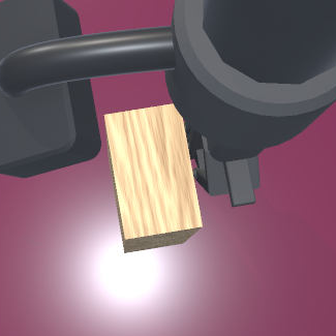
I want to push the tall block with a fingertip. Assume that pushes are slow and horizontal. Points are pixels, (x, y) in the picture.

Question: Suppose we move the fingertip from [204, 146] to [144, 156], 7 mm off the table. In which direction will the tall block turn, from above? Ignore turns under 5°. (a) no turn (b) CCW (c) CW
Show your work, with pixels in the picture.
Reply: In the picture, it goes mostly left.
The center of mass is at [148, 187]. Projected to the push's height, it's at [145, 198].
The push's line passes above the center of mass.
Pushing left, above the center of mass, turns it counterclockwise.
Answer: b
